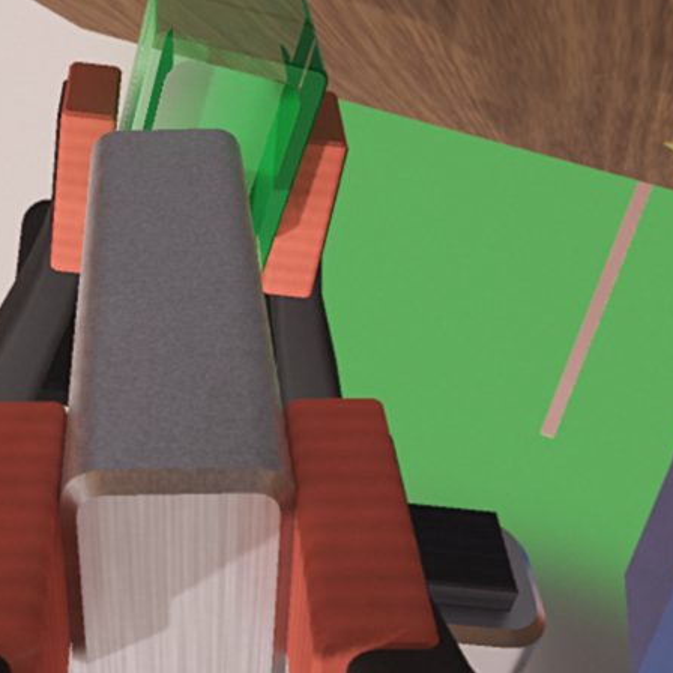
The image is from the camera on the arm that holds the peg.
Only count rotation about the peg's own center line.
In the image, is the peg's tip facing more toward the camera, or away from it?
away
